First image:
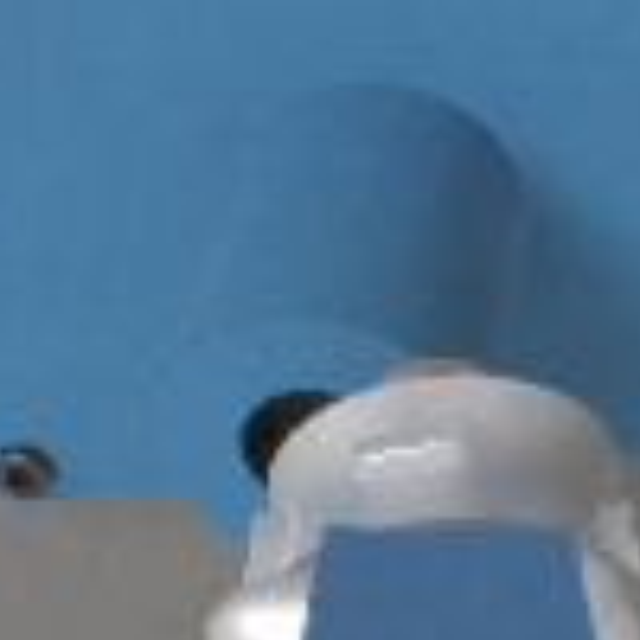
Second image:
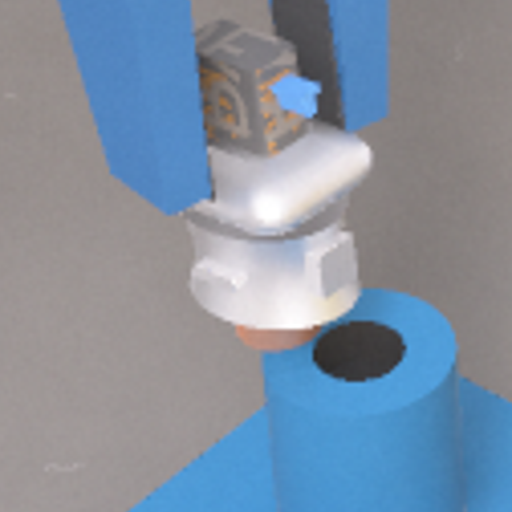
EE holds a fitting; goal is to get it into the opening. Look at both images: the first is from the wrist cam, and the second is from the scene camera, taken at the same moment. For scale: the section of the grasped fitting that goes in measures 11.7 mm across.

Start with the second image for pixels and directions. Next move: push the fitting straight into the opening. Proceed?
Not yet. Tilt the fitting's rear end 3 deg right and 6 deg closer to the camera, pivoting on its leading end. Move the fitting 10.0 mm right and 5.4 mm closer to the camera. Then push it straight in.
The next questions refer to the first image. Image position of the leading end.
x=442, y=413
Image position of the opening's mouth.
x=318, y=451
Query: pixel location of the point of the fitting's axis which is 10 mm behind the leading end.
x=441, y=509
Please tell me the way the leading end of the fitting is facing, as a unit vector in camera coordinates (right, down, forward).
[0.03, -0.59, 0.81]
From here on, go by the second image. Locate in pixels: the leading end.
x=281, y=327
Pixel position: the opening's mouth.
x=359, y=350
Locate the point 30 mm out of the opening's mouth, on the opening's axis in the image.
x=344, y=171
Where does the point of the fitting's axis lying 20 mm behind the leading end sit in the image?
x=261, y=200
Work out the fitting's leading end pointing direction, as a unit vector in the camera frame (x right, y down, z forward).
[0.09, 0.88, 0.46]
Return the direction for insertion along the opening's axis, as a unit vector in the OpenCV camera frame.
[0.02, 0.84, 0.55]
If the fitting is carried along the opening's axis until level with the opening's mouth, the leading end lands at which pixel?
x=281, y=332
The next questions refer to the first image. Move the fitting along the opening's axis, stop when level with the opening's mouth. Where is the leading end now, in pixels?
x=444, y=406
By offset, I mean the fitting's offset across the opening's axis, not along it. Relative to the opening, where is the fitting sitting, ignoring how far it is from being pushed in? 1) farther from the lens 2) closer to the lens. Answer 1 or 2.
2
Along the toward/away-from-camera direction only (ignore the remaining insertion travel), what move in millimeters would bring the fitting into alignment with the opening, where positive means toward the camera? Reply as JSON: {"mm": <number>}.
{"mm": -7.5}
